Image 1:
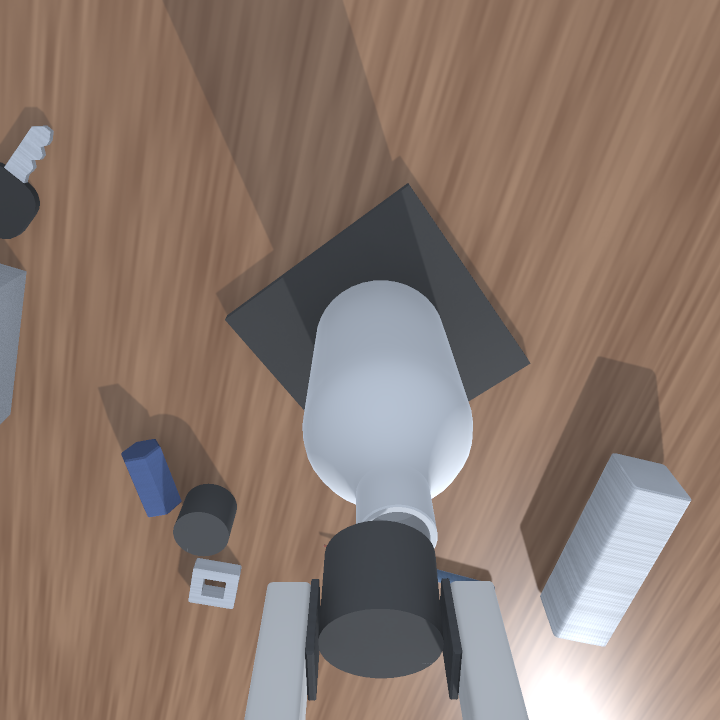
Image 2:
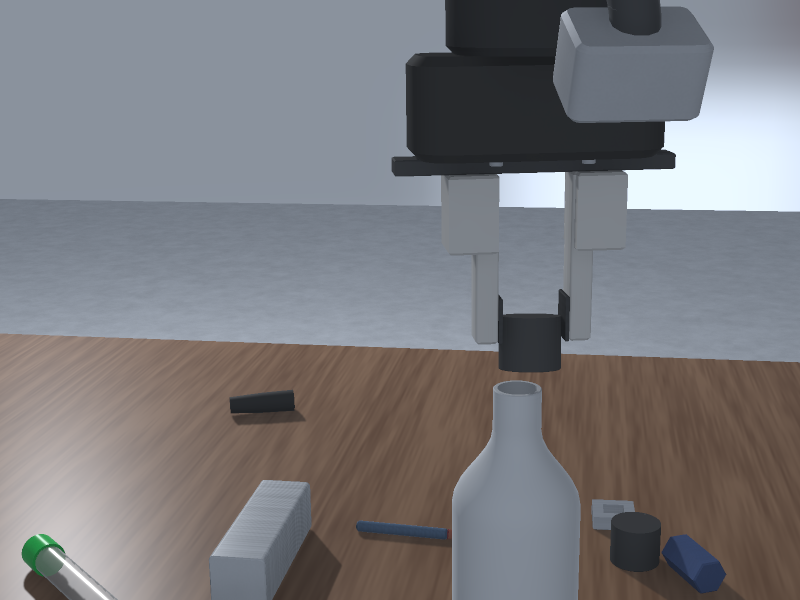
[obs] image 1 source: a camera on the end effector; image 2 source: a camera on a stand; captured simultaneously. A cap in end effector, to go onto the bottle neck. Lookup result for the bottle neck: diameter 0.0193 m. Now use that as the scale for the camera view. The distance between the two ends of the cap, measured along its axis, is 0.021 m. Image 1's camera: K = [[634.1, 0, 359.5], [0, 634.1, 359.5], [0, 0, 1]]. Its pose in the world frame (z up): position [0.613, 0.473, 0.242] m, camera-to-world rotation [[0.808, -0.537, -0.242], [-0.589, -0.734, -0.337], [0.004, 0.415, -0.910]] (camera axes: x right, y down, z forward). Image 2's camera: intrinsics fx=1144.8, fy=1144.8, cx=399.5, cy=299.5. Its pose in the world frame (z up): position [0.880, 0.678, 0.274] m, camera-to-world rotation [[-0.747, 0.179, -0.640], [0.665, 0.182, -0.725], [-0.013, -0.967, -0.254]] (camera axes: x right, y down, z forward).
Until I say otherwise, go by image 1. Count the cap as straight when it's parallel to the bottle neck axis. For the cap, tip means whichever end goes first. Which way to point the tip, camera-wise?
Away from the camera.

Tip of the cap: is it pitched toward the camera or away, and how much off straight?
Toward, 11°

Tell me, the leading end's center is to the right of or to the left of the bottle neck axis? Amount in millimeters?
4 mm left

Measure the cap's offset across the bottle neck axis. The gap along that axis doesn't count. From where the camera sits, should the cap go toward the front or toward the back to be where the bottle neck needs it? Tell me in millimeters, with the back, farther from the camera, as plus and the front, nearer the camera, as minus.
+3 mm

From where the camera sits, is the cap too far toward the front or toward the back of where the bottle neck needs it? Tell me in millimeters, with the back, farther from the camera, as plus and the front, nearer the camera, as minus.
-3 mm

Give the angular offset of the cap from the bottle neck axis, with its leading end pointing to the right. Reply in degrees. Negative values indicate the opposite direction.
2
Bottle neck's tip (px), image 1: (396, 539)
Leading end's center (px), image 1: (379, 556)
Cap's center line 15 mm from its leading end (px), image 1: (380, 618)
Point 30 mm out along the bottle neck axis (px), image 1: (405, 644)
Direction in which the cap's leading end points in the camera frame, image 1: [0.02, -0.58, 0.81]
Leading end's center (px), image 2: (529, 368)
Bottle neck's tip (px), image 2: (517, 388)
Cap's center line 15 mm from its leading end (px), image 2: (529, 330)
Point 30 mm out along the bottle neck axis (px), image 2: (518, 315)
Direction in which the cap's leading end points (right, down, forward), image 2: [0.01, 1.00, 0.06]
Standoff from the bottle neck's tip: 9 mm
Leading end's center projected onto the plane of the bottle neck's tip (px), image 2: (529, 389)
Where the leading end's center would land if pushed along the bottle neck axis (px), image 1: (378, 530)

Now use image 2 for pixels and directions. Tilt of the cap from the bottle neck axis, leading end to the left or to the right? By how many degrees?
1 deg right

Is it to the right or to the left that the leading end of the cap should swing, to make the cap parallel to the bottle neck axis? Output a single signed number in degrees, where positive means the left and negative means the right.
1

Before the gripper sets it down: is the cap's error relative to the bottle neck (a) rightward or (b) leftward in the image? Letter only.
a
